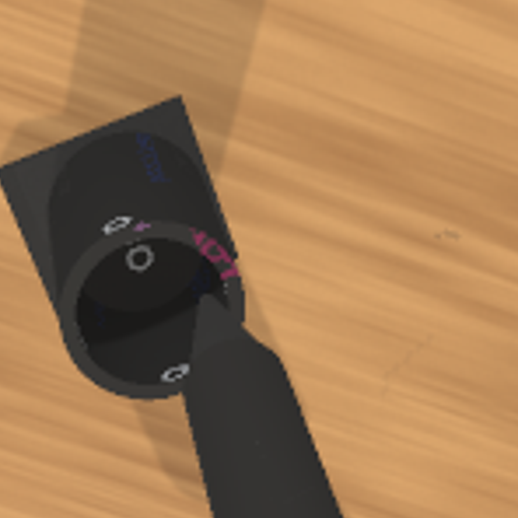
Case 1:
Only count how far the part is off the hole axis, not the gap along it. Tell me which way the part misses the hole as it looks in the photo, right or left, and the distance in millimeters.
Right, 6 millimeters
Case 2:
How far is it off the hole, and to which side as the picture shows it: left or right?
6 mm to the right
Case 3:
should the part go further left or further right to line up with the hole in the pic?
further left
